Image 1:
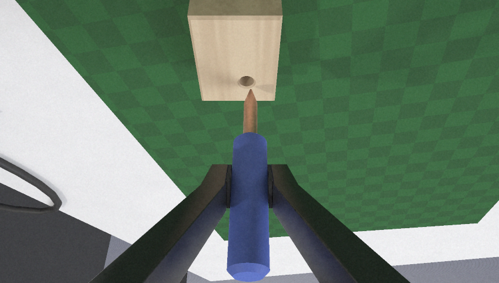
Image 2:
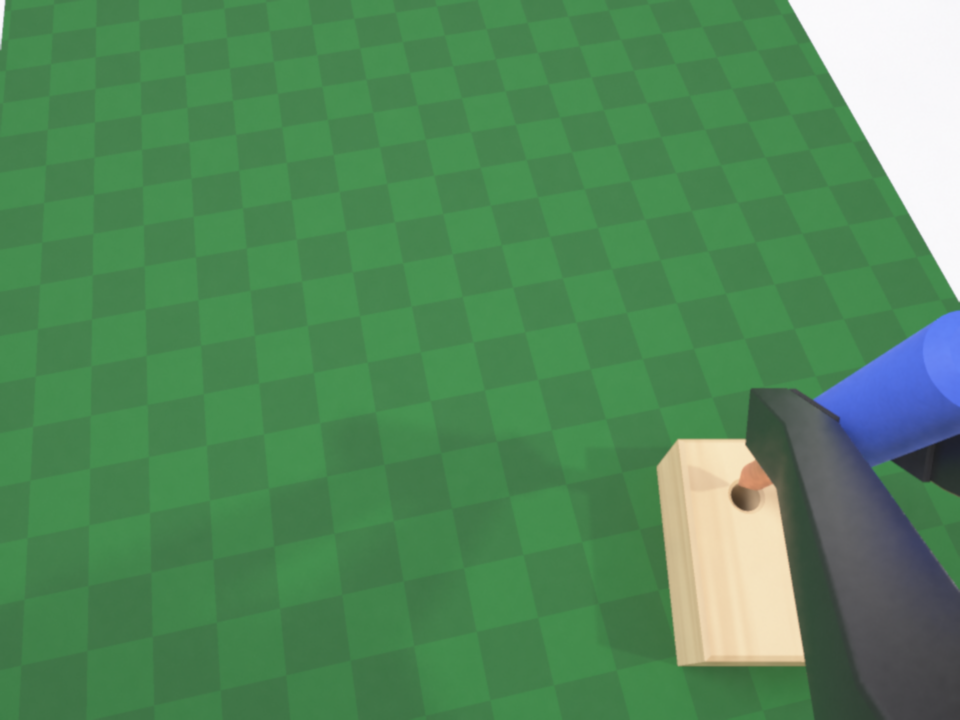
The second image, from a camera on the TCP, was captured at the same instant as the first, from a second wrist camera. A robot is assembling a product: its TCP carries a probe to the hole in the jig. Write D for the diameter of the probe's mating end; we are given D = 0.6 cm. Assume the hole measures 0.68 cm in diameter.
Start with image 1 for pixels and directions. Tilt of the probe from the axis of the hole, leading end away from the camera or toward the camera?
away
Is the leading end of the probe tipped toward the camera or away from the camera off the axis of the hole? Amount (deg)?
away, 5 deg
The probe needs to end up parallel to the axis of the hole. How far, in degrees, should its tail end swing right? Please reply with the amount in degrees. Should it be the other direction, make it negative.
+1
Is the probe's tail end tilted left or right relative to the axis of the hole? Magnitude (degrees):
left, 1 deg
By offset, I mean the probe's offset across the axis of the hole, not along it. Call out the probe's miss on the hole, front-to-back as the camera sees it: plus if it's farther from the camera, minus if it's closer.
+2.1 mm
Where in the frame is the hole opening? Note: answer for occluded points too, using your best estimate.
[246, 82]
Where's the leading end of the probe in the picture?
[250, 89]
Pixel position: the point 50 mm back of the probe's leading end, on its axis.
[249, 182]
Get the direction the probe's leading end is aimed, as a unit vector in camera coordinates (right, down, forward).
[0.01, -0.78, 0.63]
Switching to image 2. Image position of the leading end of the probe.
[740, 483]
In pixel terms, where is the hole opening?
[746, 495]
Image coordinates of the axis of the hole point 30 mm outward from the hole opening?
[798, 456]
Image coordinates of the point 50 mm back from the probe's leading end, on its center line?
[847, 429]
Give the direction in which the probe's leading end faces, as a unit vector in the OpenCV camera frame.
[-0.01, 0.34, 0.94]
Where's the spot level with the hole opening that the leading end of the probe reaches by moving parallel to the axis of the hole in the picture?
[736, 486]
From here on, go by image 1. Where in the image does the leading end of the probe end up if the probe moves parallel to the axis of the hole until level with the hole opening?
[250, 85]
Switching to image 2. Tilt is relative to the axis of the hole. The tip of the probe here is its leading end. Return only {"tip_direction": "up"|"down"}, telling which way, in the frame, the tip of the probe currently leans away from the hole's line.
{"tip_direction": "up"}
